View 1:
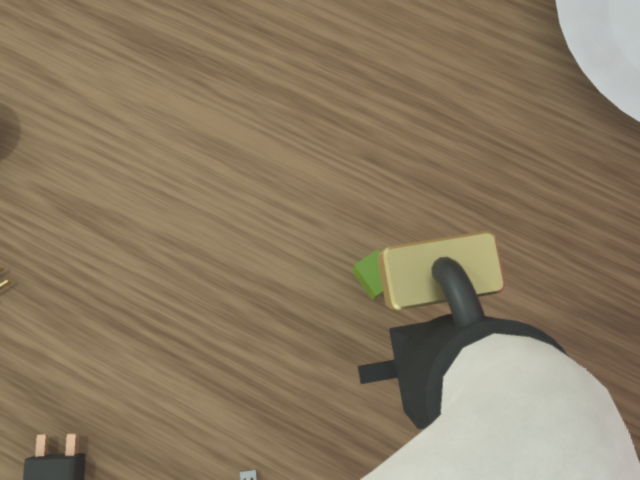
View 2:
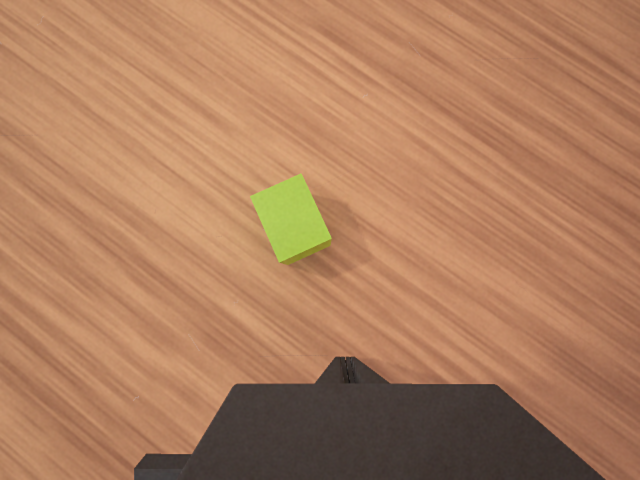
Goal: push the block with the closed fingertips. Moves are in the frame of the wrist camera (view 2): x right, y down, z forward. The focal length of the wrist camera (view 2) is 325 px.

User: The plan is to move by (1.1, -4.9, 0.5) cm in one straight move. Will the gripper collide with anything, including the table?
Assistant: No.
